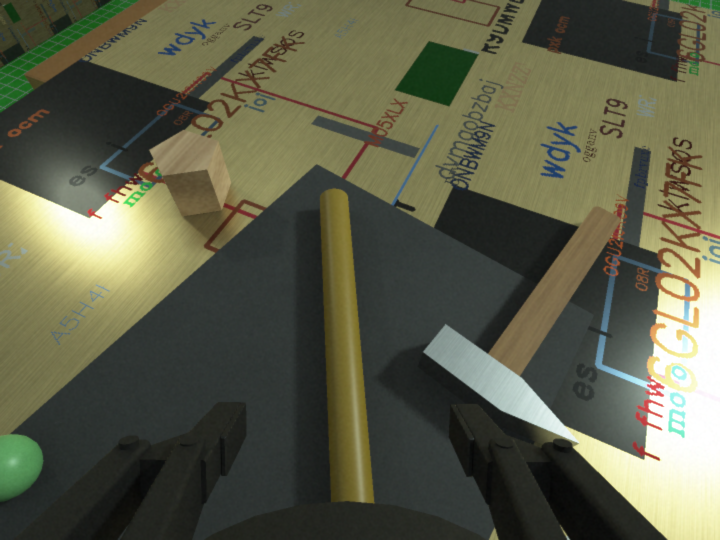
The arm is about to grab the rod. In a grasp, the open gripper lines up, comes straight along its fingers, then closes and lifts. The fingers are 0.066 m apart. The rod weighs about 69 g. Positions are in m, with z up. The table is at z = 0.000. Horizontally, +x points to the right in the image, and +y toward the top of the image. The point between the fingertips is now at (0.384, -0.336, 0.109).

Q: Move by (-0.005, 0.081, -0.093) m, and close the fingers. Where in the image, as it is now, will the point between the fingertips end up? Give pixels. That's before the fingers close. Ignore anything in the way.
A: (341, 323)

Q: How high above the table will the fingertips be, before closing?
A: 0.016 m

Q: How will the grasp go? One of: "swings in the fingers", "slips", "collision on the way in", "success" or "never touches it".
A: success

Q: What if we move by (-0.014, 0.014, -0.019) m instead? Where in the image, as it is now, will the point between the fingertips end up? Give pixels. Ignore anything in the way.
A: (312, 396)

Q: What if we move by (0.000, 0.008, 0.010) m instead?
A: (348, 384)

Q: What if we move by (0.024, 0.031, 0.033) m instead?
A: (429, 285)

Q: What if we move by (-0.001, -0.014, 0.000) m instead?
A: (345, 467)

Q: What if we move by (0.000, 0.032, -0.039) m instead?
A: (349, 369)

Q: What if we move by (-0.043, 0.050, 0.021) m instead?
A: (225, 256)

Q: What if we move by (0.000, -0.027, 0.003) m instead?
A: (347, 514)

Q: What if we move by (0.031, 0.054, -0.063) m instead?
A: (409, 345)
